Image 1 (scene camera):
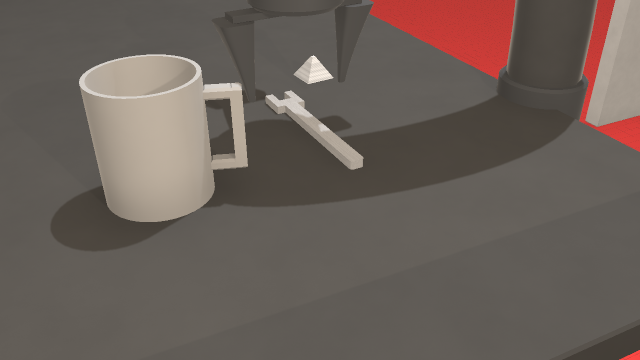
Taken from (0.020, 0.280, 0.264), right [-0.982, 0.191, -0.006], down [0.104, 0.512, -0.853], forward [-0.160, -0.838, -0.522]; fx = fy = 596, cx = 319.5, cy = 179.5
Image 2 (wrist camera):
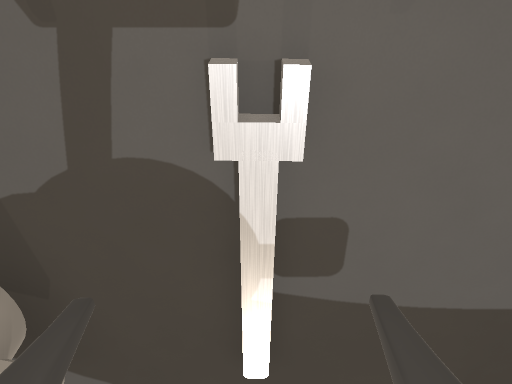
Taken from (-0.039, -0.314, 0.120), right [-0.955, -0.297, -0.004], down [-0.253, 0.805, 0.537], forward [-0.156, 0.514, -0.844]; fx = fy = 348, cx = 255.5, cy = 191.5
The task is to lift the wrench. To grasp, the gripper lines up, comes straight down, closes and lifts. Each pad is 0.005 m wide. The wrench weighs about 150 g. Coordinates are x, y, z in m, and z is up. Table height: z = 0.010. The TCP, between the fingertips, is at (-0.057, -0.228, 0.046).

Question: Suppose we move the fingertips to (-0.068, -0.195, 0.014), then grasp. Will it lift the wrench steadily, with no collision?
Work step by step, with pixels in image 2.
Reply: Open fingertips: (143, 294) and (338, 292)
Their height above the table: 0.004 m
Way in: clear.
The fingers overlap it by 0.004 m from their tips.
Width at the pads: 0.013 m
Once gripped, the pads press on it about 5° from head-on.
Weight: about 150 g
Center of mass: (257, 248), 0.027 m horizontally from the middle of where it's gripped
The pads can hold that.
Answer: Yes.
